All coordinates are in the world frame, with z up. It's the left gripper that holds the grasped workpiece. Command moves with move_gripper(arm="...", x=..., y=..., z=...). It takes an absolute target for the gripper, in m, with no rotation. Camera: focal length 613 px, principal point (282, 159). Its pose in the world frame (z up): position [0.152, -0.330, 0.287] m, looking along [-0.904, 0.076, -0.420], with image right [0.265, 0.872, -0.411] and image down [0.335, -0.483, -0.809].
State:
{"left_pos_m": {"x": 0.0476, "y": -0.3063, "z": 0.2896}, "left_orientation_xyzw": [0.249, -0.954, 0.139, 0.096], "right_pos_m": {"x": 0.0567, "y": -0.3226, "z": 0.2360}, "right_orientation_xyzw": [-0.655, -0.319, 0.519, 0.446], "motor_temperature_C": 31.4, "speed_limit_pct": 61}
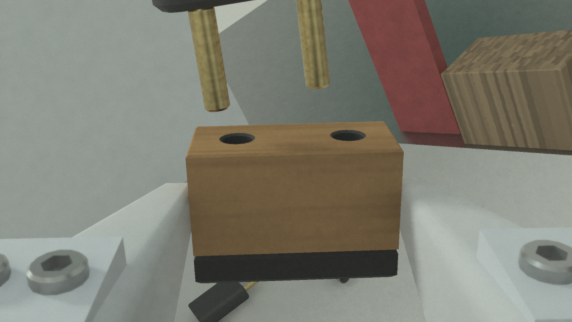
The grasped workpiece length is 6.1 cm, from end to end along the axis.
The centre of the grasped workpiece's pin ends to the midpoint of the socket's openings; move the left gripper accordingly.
move_gripper(arm="left", x=0.0524, y=-0.3062, z=0.2831)
